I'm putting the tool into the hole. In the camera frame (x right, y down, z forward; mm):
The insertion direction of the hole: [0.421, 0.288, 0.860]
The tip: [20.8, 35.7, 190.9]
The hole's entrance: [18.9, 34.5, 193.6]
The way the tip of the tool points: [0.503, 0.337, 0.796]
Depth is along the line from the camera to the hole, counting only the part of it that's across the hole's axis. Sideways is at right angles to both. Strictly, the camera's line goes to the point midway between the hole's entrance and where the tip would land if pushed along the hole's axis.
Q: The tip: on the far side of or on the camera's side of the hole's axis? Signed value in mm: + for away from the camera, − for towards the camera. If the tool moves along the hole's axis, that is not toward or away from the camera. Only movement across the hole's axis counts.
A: -3.3

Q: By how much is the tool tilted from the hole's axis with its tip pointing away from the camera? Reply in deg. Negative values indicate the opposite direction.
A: -6.4

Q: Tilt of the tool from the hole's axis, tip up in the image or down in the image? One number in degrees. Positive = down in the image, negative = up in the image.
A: 1.4

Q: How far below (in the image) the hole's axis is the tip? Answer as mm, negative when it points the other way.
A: 0.8
